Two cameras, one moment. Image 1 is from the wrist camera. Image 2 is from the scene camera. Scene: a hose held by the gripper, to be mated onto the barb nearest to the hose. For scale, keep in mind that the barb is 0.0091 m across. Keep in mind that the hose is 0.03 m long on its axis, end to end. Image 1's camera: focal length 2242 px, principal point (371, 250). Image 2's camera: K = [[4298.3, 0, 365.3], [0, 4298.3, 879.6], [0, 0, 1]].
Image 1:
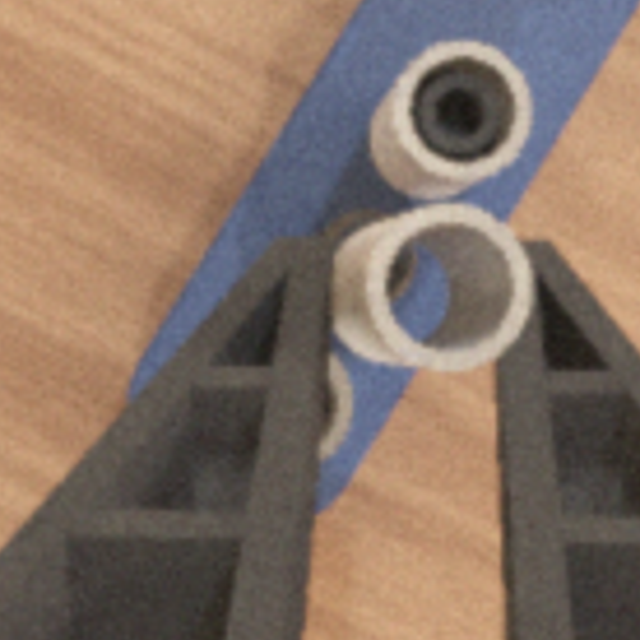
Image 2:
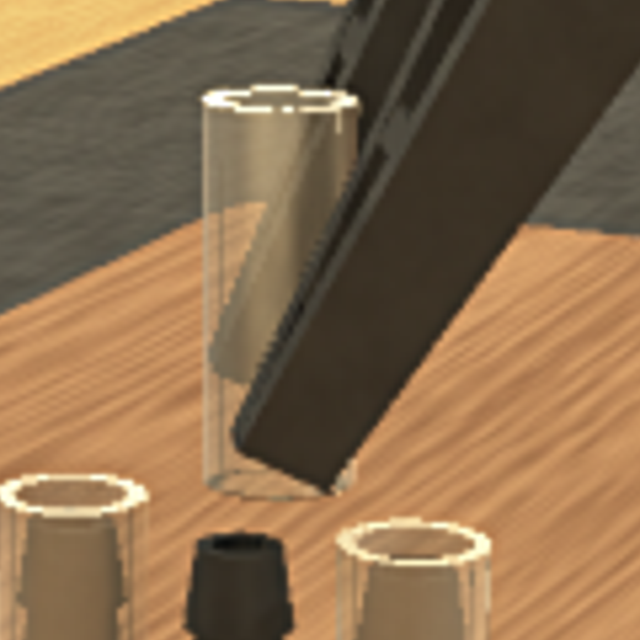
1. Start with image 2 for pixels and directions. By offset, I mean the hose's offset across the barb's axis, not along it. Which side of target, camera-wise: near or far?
Far.

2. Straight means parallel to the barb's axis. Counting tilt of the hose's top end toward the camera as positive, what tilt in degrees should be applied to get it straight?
3°

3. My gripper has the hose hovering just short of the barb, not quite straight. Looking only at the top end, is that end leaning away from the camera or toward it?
Away from the camera.

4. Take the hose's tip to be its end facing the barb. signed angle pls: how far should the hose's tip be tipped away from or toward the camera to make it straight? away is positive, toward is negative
+3°

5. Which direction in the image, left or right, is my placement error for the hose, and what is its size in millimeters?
Right, 3.0 mm

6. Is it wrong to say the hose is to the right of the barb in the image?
No

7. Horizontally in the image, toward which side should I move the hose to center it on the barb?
The left.
